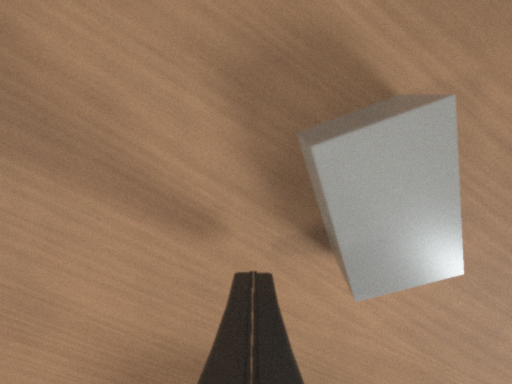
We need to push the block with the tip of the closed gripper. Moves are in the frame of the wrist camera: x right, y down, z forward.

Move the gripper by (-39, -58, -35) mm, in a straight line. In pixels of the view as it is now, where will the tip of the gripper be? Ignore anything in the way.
(50, 46)

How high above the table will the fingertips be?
22 mm

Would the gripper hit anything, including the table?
No

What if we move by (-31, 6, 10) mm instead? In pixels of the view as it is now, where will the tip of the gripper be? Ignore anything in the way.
(172, 284)
